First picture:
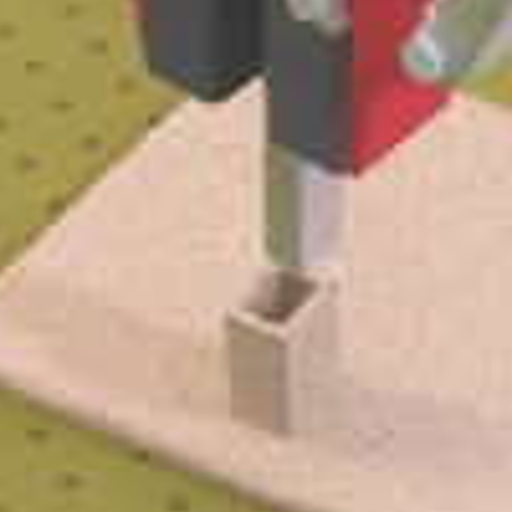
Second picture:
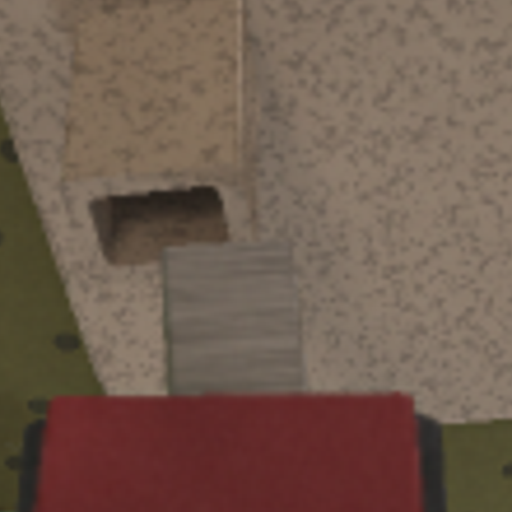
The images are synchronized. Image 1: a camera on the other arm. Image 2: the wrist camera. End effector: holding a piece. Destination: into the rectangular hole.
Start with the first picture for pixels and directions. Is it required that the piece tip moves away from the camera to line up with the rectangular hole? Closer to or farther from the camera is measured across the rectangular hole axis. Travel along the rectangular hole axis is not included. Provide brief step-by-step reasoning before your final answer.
The first picture: tip at (303, 248), rectangular hole at (280, 296)
The second picture: tip at (228, 277), rectangular hole at (161, 227)
Let g be the gap along the axis, d the offset away from the first picture's camera, and s the offset to the right in the first picture
s ≈ 3.2 mm
In the first picture it looks 5.6 mm out along the axis: 0.75 g + 0.67 d = 5.6
In the second picture it looks 2.7 mm out along the axis: 0.67 g - 0.56 d + 0.49 s = 2.7
Solving: g = 4.5 mm, d = 3.3 mm
Answer: no

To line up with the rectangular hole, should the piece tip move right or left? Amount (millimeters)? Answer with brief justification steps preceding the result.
Tip at (303, 248), rectangular hole at (280, 296)
Gap along the axis ≈ 4.6 mm
Pushed straight in, it lands at (305, 276)
Its miss has a component of 26.6 px right
Scale that way ≈ 8.33 px/mm
Offset = 26.6 / 8.33 = 3.2 mm
Answer: left, 3.2 mm

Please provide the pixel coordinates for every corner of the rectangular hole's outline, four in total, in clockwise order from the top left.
(278, 266), (321, 283), (281, 327), (238, 309)

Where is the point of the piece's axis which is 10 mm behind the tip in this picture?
(304, 180)

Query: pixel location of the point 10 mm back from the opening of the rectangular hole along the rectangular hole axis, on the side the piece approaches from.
(275, 233)

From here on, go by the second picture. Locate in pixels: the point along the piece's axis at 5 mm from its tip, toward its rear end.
(232, 332)

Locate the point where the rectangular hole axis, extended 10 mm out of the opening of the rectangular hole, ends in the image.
(154, 336)

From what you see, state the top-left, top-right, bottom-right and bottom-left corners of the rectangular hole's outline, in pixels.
(85, 198), (218, 184), (233, 255), (107, 268)

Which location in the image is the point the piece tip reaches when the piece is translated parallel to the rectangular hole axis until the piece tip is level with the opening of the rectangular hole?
(229, 228)
